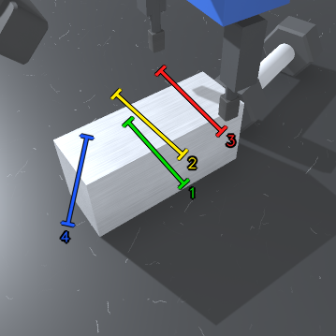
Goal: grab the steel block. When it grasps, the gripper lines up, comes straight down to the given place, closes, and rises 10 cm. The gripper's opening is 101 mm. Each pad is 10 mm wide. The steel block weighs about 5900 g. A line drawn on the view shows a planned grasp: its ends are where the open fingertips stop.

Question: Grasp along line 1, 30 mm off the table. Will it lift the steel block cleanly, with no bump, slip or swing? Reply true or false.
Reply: false
